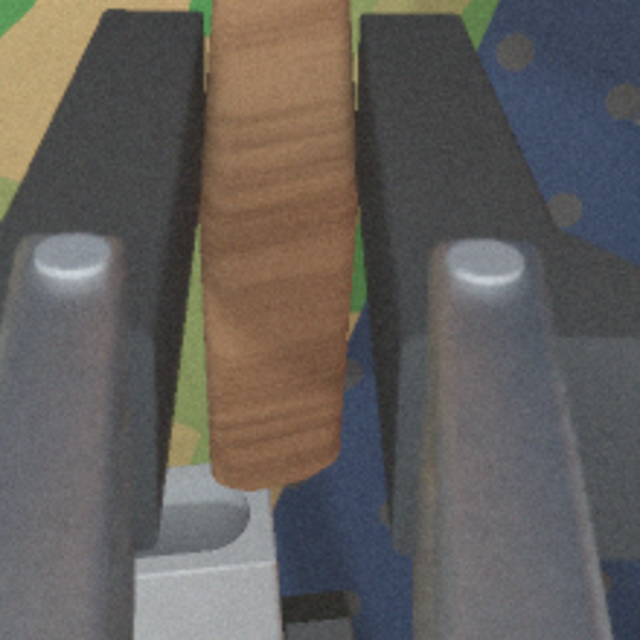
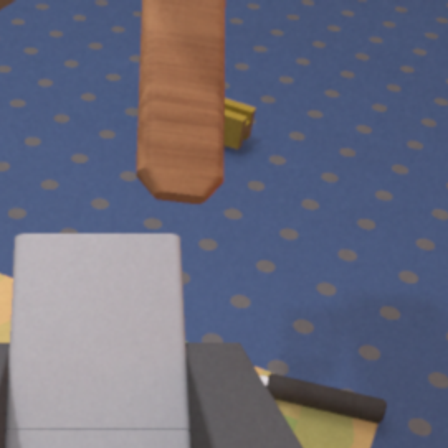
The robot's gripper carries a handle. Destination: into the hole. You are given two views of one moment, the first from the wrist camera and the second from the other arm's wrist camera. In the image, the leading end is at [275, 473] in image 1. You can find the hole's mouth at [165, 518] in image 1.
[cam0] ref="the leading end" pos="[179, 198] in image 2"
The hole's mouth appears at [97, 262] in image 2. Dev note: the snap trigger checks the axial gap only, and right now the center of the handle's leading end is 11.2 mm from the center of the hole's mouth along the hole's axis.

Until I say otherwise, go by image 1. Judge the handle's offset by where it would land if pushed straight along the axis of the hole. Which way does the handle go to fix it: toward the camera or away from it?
Away from the camera, 4.5 mm.
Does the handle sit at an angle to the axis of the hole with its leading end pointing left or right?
left
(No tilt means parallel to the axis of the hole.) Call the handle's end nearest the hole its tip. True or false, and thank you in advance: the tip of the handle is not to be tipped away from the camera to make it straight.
True
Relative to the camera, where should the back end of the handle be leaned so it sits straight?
Away from the camera
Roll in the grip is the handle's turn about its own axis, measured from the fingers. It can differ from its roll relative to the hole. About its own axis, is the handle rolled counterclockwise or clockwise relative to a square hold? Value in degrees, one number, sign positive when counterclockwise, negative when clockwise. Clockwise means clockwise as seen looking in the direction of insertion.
16
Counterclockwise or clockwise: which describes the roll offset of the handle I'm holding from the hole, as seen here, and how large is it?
Counterclockwise, 10°.
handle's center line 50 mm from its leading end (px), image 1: [278, 223]
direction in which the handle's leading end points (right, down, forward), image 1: [0.00, 0.69, 0.72]
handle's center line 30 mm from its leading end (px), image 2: [182, 54]
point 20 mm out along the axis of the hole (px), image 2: [97, 173]
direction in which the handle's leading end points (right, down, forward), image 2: [-0.04, 0.97, -0.24]
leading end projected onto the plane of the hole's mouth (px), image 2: [182, 249]
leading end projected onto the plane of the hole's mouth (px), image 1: [279, 530]
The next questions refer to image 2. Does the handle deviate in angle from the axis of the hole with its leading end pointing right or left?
left
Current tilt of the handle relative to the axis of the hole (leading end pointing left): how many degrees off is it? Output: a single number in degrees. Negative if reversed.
3
